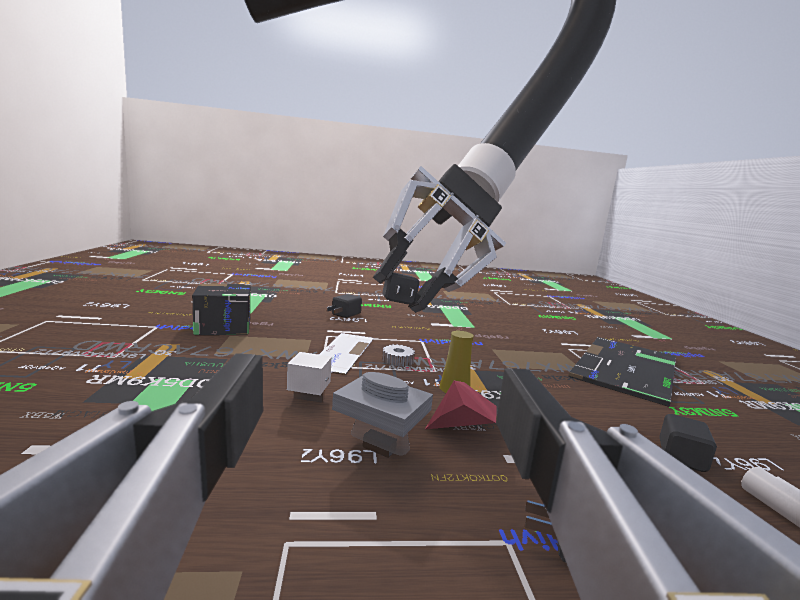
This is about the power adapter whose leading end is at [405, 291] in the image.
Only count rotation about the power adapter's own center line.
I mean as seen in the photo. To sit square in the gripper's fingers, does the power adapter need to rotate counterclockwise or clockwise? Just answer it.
clockwise
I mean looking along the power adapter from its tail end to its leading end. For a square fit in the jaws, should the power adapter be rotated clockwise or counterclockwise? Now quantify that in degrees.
counterclockwise, 28 deg
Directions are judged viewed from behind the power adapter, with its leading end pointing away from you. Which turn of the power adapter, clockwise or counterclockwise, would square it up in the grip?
counterclockwise
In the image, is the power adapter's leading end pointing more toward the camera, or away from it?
toward
